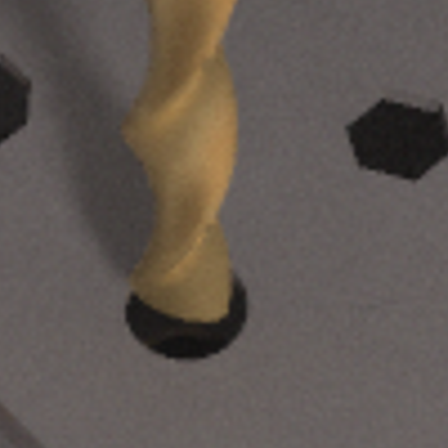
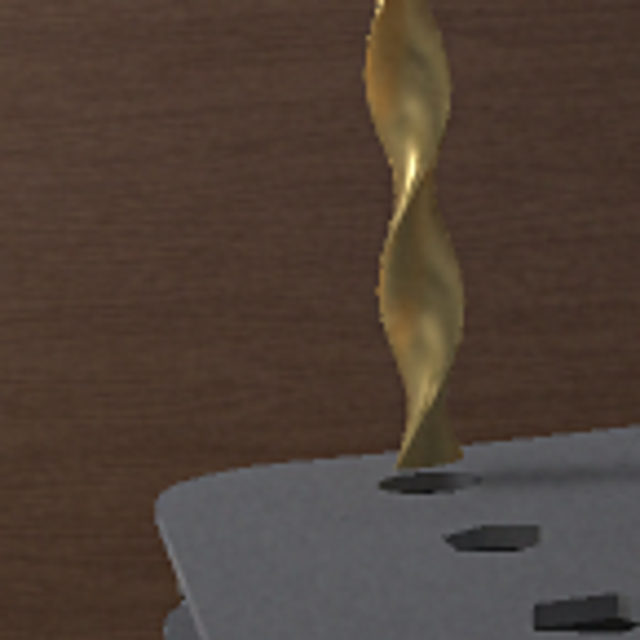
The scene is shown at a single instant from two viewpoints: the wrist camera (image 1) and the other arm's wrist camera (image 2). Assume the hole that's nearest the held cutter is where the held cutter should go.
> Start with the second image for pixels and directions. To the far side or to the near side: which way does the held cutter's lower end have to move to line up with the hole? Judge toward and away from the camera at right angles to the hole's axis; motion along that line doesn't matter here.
near side
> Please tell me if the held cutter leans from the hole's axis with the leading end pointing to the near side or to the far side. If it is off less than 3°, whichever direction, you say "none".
none
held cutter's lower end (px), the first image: (179, 296)
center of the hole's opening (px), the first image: (186, 305)
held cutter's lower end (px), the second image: (430, 463)
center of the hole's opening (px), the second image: (430, 482)
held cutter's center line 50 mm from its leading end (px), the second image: (406, 48)
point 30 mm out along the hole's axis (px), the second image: (417, 235)
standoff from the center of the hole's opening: 2 mm
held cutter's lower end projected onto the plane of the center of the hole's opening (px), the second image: (431, 481)
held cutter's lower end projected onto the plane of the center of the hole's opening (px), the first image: (179, 308)
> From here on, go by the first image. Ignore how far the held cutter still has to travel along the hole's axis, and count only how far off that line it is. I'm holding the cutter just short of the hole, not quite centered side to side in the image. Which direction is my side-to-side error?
Leftward.
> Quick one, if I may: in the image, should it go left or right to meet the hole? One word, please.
right
